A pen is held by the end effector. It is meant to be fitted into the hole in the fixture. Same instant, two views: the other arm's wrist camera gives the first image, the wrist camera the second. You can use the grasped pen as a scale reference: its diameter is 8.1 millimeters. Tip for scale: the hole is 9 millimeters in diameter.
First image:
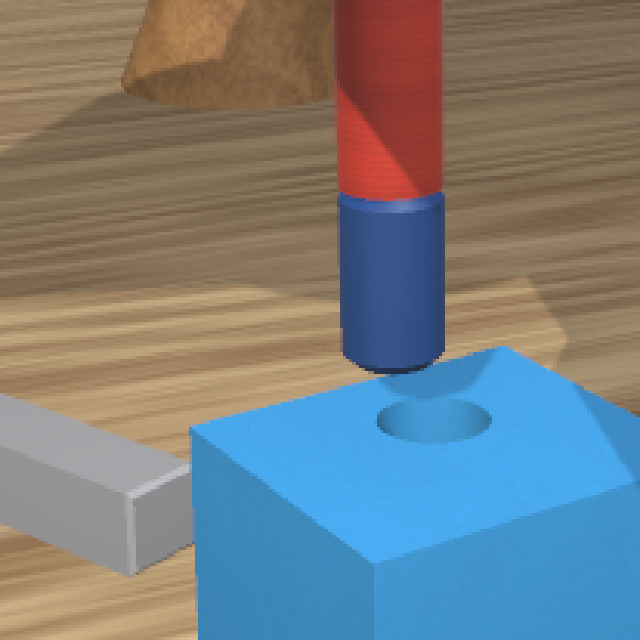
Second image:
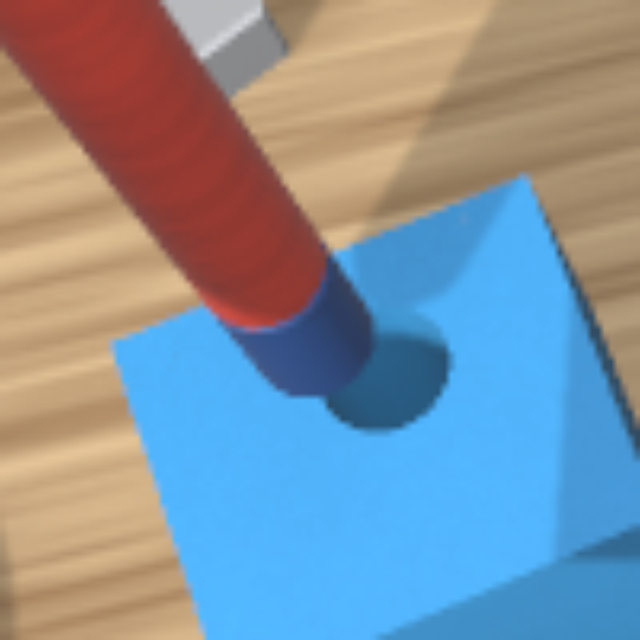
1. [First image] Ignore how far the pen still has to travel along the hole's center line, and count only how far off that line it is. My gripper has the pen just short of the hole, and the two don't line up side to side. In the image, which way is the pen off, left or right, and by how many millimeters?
Left, 3.1 mm
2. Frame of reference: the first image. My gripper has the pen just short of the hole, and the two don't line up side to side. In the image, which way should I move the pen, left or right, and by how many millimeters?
Right, 3.1 mm
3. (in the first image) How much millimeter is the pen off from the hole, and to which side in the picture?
3.1 mm to the left
